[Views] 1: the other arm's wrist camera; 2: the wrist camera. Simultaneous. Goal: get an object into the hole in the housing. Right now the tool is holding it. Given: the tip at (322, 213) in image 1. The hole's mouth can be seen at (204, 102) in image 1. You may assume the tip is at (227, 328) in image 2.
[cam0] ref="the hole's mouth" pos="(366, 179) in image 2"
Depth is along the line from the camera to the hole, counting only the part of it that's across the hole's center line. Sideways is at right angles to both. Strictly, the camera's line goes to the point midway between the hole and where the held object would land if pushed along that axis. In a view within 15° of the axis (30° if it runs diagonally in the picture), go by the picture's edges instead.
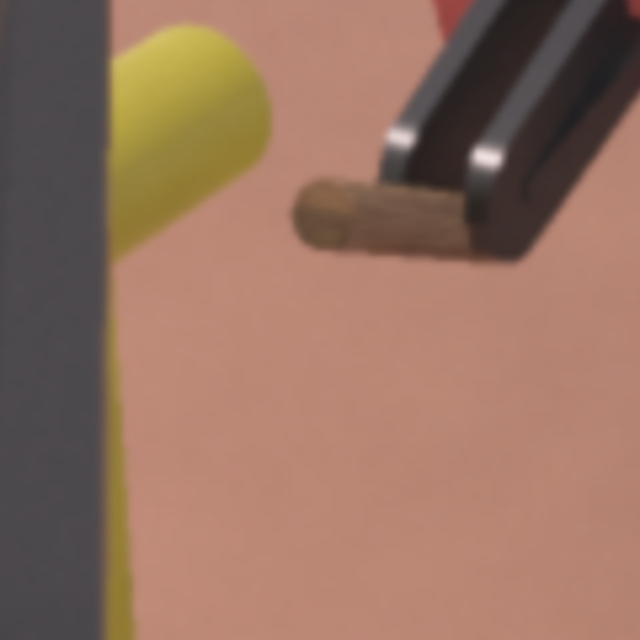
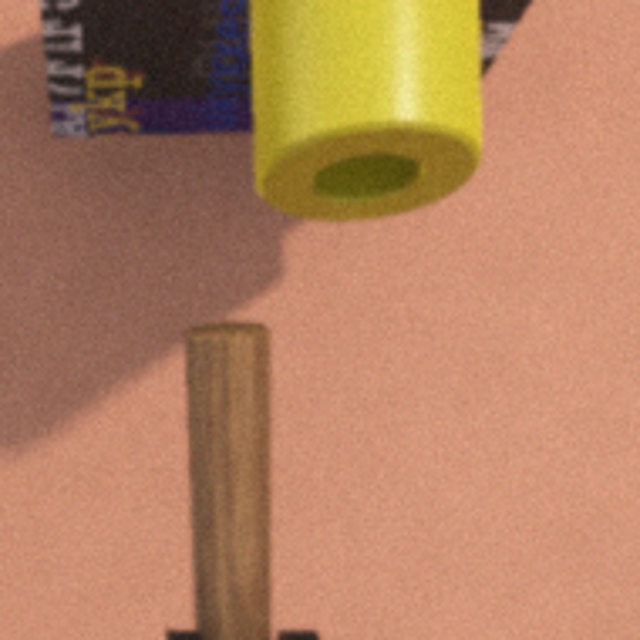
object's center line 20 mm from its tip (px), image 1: (398, 221)
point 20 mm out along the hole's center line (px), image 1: (300, 40)
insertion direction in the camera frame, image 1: [-0.55, 0.30, -0.78]
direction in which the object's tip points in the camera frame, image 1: [-0.48, -0.13, -0.87]
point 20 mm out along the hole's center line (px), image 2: (372, 432)
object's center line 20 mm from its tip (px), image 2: (231, 535)
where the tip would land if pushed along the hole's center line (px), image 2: (225, 248)
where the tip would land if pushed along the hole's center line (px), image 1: (287, 239)

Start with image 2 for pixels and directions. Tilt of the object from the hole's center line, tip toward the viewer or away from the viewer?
toward

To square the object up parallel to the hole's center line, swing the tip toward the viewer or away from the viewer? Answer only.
away

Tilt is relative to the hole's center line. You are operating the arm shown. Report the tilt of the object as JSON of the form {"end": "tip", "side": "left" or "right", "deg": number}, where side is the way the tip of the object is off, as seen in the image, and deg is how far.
{"end": "tip", "side": "right", "deg": 2}

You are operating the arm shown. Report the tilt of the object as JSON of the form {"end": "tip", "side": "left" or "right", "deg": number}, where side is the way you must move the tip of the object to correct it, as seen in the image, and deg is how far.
{"end": "tip", "side": "left", "deg": 2}

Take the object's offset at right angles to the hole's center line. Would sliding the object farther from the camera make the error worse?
Yes

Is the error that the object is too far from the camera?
Yes

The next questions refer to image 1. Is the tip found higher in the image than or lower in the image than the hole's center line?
lower

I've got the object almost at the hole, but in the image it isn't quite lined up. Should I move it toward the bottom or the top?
top
